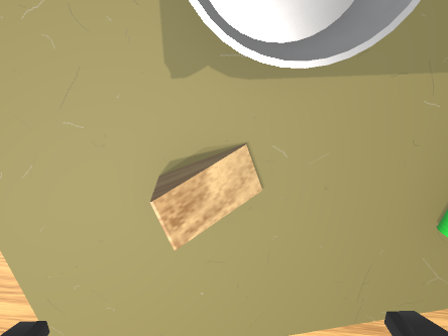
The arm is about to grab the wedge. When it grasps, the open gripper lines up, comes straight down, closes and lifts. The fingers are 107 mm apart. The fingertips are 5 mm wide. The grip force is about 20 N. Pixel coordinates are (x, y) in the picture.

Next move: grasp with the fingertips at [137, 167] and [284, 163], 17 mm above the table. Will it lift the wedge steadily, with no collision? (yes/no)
no
